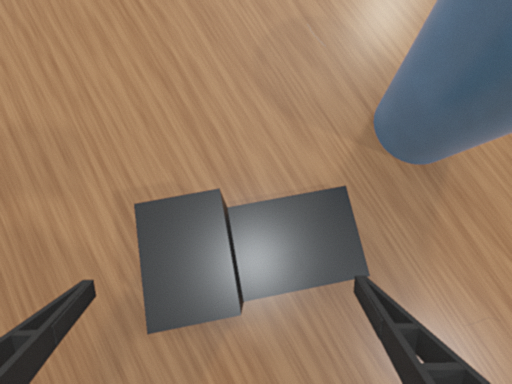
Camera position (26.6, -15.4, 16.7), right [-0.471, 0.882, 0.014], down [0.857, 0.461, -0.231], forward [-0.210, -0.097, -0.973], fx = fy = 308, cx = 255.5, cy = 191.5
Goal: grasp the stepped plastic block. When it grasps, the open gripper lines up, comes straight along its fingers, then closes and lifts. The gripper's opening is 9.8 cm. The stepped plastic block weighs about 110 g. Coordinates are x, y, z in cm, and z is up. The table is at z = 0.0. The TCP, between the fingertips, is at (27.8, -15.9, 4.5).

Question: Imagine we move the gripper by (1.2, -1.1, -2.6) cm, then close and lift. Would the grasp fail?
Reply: No.

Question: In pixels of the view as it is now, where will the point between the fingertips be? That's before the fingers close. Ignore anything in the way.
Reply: (196, 295)

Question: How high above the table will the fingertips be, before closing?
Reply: 1.9 cm

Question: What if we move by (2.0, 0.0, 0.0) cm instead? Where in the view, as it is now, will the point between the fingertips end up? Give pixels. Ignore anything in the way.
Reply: (199, 334)

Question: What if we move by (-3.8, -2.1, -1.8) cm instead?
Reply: (229, 186)

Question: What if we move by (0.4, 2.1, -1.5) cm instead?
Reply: (267, 316)

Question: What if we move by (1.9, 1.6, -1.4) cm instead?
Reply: (238, 345)
